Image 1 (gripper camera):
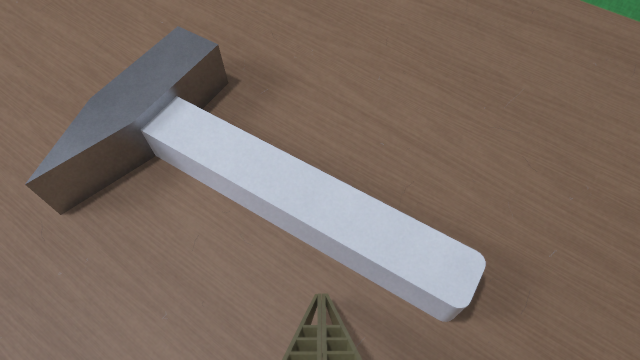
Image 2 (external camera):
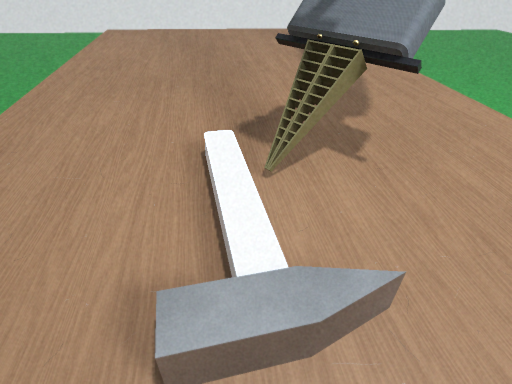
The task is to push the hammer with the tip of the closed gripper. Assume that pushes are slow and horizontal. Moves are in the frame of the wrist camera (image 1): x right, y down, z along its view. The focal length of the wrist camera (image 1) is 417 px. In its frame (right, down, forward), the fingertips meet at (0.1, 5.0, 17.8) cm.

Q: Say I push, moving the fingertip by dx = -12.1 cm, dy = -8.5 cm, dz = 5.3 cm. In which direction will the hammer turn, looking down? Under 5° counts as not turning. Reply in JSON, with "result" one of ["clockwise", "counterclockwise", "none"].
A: {"result": "clockwise"}
